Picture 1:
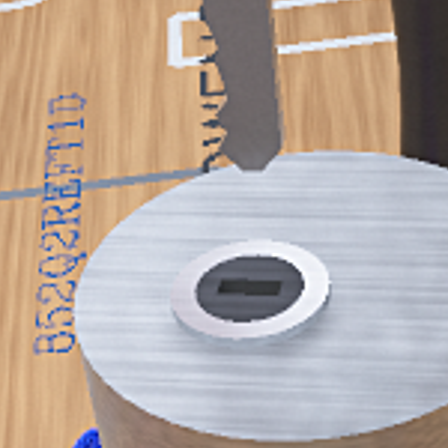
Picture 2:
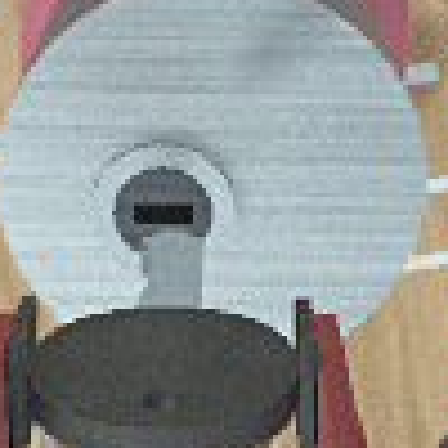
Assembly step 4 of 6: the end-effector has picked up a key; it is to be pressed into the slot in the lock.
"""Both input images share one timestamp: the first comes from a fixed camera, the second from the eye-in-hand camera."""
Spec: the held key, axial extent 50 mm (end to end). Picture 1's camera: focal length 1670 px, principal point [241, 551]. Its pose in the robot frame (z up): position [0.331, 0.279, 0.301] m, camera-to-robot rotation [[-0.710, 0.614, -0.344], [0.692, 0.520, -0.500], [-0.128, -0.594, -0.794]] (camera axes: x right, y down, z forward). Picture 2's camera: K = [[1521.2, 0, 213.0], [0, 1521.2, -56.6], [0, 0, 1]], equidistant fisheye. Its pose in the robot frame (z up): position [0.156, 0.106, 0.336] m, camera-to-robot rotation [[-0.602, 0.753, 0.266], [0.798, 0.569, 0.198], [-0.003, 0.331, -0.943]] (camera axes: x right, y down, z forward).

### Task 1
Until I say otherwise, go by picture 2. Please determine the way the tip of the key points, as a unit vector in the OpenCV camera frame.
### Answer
[0.00, -0.20, 0.98]

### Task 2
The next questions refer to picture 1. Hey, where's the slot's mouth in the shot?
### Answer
[249, 287]

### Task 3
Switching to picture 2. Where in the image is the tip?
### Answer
[172, 241]

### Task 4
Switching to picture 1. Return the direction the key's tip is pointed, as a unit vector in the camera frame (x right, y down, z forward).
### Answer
[0.10, 0.70, 0.71]

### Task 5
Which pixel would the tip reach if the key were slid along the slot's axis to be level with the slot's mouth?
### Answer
[266, 275]

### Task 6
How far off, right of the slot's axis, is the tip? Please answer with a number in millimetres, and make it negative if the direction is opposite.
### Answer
2

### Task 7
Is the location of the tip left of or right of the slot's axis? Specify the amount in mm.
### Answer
2 mm right

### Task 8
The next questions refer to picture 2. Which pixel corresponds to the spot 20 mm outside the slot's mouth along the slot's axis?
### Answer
[157, 274]

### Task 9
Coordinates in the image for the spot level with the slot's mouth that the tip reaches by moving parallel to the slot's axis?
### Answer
[175, 195]

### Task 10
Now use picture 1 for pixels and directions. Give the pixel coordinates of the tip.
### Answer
[254, 165]

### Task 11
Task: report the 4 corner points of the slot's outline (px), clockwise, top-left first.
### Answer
[221, 279], [282, 281], [278, 296], [216, 294]

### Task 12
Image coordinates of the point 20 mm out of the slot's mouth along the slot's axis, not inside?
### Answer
[231, 145]

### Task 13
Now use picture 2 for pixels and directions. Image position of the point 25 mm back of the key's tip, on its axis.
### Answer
[167, 329]

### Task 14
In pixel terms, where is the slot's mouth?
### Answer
[163, 213]

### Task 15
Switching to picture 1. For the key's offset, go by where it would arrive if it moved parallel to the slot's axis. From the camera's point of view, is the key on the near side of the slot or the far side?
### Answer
The far side.

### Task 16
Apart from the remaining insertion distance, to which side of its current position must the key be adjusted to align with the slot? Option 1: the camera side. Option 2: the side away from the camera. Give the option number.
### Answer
1
